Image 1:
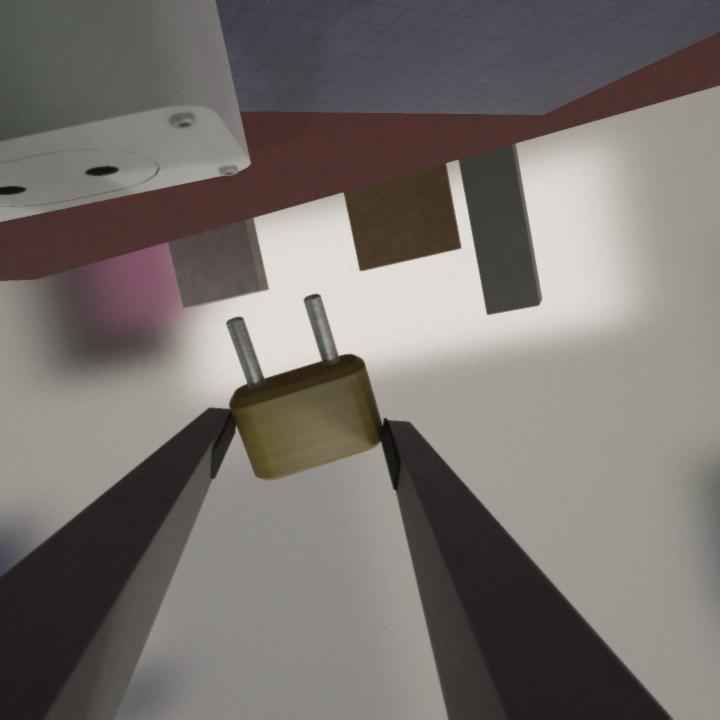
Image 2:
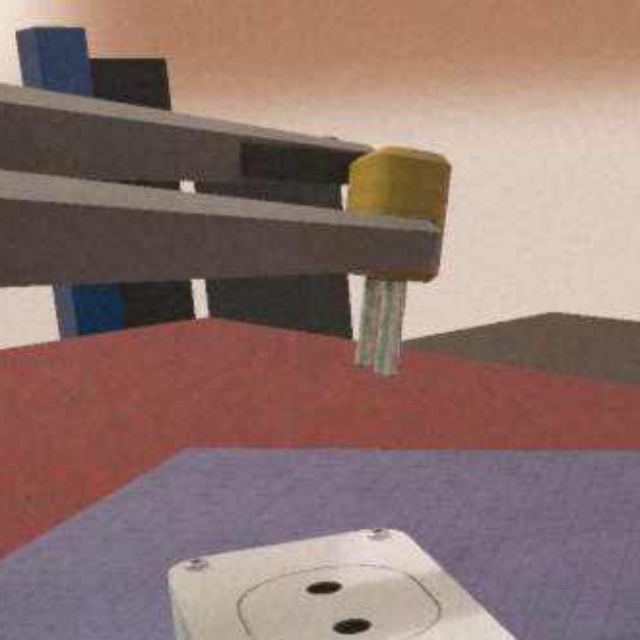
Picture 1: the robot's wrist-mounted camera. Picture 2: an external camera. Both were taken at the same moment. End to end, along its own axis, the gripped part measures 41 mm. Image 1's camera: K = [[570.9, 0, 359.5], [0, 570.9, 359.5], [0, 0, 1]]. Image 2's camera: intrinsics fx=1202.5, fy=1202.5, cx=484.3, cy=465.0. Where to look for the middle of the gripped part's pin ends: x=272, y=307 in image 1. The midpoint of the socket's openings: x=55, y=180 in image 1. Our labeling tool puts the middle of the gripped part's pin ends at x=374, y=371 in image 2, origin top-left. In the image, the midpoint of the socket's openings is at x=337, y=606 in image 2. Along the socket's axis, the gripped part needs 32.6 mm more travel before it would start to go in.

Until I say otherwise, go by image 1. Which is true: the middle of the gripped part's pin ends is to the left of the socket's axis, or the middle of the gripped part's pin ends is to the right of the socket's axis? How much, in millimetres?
right, 38 mm

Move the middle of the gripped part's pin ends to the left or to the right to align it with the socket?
left
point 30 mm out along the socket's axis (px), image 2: x=322, y=435

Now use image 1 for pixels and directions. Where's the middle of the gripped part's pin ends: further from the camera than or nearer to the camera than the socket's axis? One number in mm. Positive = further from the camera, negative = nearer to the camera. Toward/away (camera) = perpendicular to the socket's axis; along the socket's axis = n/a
9

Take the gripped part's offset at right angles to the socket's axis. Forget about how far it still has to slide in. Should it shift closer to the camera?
Yes
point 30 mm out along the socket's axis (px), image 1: x=92, y=329

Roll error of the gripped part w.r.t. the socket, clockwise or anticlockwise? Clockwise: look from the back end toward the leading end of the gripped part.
clockwise

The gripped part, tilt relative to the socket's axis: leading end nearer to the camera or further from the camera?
nearer

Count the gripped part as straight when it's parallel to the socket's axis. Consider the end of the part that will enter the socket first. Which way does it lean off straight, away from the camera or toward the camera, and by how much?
Toward the camera, 11°
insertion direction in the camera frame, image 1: [-0.20, -0.97, -0.10]
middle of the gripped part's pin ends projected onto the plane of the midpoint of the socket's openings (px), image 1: x=242, y=168
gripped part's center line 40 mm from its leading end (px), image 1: x=320, y=453
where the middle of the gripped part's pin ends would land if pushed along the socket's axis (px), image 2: x=386, y=530

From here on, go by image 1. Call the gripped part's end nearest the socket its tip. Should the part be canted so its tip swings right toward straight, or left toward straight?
Right

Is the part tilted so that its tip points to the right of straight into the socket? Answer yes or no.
no
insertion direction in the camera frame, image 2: [0.05, 0.96, 0.27]
